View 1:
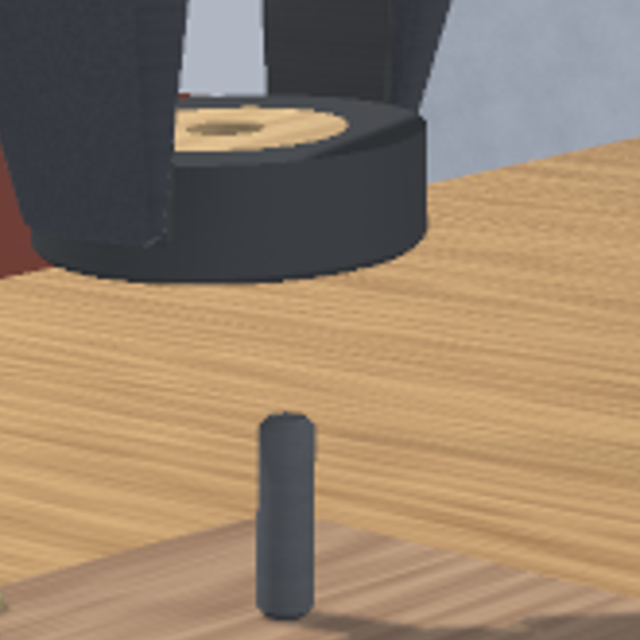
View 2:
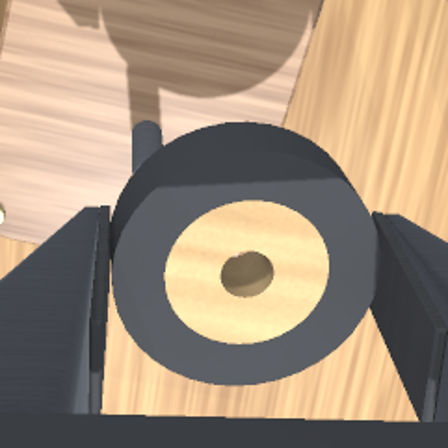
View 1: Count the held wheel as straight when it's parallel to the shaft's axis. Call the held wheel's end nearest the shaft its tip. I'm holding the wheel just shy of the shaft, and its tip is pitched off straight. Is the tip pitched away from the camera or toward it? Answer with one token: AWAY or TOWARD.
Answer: AWAY
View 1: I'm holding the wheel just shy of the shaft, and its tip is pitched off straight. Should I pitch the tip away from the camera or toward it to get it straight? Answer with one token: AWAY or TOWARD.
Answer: TOWARD
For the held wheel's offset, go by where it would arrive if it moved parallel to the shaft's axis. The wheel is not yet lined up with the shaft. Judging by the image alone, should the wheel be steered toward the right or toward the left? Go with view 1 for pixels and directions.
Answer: Toward the right
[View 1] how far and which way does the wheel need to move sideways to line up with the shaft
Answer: 5.7 mm right
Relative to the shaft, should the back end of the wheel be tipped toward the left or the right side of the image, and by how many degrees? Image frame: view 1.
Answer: Toward the right side, 2 degrees
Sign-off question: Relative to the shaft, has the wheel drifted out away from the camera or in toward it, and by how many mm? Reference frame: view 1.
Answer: In toward the camera, 10.5 mm
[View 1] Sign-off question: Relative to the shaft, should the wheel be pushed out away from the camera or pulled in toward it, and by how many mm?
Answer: Out away from the camera, 10.5 mm
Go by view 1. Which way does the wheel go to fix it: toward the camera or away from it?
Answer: Away from the camera, 10.5 mm.
